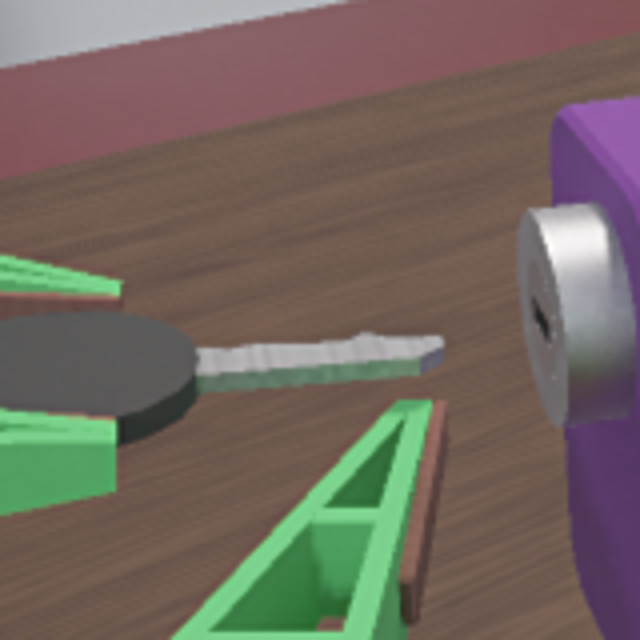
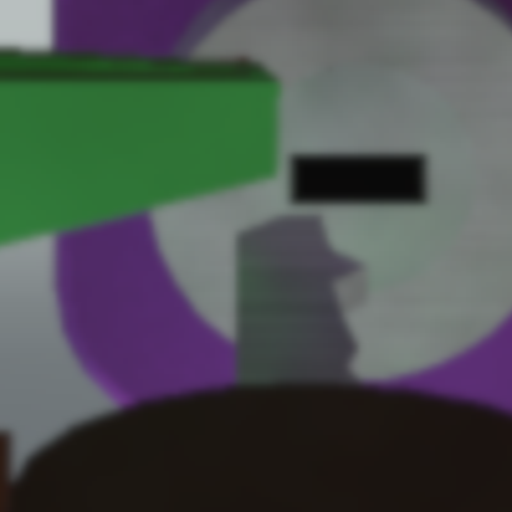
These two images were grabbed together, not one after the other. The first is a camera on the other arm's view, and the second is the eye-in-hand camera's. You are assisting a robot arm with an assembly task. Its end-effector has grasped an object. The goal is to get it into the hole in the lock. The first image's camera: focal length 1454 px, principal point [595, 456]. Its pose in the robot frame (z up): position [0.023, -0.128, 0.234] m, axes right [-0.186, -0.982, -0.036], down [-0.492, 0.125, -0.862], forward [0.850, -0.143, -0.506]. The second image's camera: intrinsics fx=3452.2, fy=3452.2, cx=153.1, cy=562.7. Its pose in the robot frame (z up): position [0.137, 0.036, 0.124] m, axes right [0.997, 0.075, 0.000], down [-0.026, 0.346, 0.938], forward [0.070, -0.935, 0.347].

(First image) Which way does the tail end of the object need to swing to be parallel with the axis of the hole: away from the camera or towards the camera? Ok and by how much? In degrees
3° away
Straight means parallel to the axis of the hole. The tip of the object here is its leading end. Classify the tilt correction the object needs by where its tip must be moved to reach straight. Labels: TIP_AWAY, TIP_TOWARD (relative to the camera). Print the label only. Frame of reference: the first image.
TIP_TOWARD
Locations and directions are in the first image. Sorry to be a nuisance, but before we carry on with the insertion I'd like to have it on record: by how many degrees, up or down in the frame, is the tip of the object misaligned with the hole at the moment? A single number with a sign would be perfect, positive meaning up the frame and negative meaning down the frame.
-4°
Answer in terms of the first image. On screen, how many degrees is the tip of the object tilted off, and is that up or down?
4°, down
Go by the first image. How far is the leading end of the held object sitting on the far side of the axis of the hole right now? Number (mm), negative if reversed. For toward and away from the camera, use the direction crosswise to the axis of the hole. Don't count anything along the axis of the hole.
-3.2
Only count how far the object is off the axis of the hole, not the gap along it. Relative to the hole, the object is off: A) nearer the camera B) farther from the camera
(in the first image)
A
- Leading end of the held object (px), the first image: [442, 349]
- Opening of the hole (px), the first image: [541, 320]
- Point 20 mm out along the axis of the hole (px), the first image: [351, 348]
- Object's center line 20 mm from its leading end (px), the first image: [240, 365]
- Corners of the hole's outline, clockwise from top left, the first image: [532, 294], [549, 322], [550, 347], [534, 318]
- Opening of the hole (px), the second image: [358, 179]
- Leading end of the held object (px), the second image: [301, 233]
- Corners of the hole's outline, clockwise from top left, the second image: [288, 154], [428, 154], [427, 204], [288, 204]
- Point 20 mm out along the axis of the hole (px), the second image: [380, 278]
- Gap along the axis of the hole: 11.2 mm
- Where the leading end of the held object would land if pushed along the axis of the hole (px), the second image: [292, 180]
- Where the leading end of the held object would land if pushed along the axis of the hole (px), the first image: [549, 333]
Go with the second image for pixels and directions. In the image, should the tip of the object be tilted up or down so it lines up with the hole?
down
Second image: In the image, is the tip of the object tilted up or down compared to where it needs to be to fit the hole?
up
